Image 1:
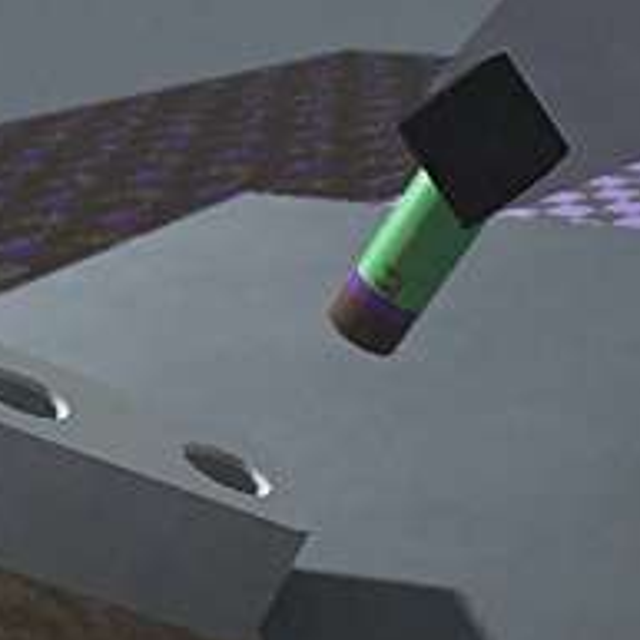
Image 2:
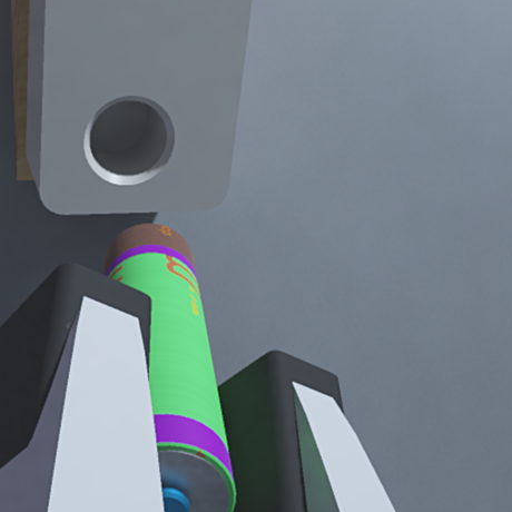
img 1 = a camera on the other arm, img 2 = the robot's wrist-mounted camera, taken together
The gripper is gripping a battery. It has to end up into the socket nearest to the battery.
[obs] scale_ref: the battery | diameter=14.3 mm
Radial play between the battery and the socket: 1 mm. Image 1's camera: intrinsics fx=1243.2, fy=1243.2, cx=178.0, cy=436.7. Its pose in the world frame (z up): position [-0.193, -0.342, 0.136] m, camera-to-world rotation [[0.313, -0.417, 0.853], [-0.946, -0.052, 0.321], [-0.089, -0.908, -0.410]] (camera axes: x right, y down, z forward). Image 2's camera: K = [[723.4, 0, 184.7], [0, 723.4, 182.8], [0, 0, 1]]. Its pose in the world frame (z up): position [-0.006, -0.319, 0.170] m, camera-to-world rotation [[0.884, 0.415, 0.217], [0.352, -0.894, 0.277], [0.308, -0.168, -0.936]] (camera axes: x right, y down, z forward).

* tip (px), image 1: [360, 332]
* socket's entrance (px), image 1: [226, 468]
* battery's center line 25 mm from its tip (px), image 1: [437, 220]
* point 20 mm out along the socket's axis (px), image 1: [271, 378]
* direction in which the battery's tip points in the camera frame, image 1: [-0.46, 0.73, 0.51]
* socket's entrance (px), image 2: [130, 141]
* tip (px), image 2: [149, 262]
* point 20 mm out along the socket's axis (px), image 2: [156, 174]
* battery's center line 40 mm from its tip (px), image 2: [159, 433]
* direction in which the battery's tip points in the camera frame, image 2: [-0.07, -0.37, 0.93]
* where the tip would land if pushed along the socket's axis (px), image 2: [104, 186]
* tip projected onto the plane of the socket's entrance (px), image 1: [274, 495]
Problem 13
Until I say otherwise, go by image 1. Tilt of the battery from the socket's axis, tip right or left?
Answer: left
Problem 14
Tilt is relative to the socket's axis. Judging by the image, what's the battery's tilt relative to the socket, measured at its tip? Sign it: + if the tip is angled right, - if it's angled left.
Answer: -6°
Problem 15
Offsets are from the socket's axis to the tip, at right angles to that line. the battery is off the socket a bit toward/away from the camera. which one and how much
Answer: toward, 1 mm
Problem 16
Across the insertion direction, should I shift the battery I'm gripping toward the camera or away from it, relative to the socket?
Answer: I should shift it away from the camera.
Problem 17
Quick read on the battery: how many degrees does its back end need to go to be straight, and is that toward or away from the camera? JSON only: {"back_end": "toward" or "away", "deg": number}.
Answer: {"back_end": "away", "deg": 12}
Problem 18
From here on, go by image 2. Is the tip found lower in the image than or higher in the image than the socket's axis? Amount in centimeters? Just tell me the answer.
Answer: lower, 0.9 cm
